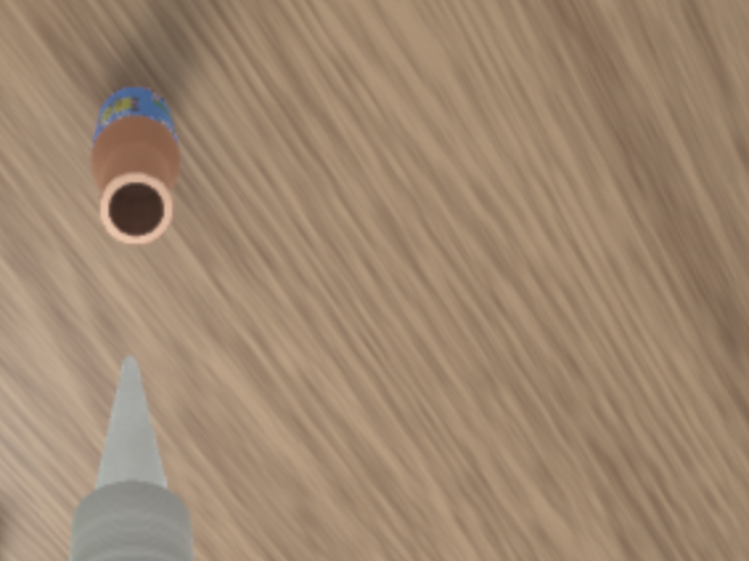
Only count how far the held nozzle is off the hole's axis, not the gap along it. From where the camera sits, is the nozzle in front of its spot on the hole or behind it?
behind
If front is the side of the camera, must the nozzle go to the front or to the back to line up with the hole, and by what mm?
To the front, 3.3 mm.
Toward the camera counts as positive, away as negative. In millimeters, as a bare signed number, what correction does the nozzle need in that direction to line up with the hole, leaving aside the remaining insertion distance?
3.3
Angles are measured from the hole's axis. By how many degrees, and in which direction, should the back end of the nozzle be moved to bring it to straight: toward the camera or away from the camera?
9.8°, toward the camera
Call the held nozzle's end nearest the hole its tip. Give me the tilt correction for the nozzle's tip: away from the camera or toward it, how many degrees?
Away from the camera, 9.8°
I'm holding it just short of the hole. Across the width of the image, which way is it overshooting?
To the left.
